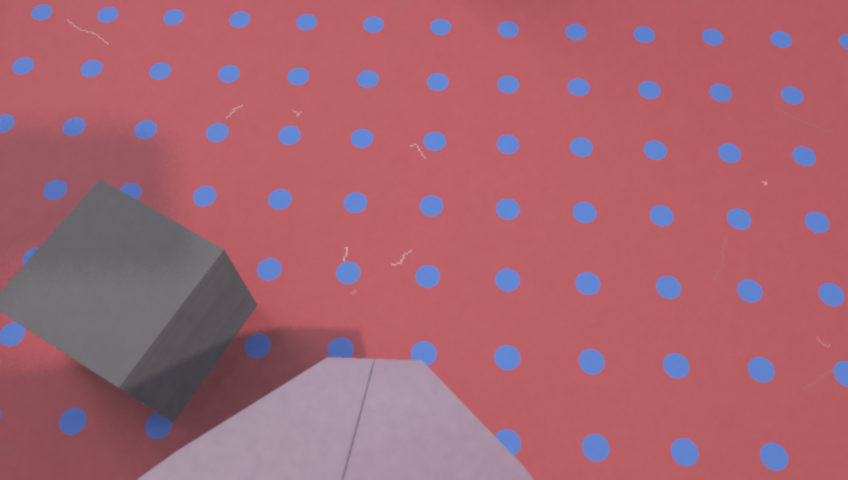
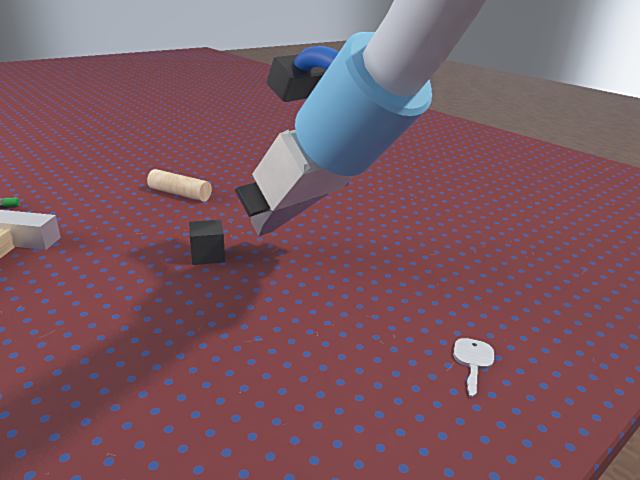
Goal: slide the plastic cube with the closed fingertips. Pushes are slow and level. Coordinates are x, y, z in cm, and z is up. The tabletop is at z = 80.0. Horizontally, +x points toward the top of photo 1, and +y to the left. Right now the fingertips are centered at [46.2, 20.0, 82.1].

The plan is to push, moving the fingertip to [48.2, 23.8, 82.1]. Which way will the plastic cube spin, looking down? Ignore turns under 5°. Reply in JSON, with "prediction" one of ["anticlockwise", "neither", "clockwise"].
{"prediction": "anticlockwise"}

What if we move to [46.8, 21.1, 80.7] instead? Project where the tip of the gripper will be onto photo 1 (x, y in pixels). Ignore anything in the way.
[325, 383]

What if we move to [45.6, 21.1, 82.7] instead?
[305, 426]

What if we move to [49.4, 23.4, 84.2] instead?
[169, 177]

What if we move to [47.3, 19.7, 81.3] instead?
[398, 348]
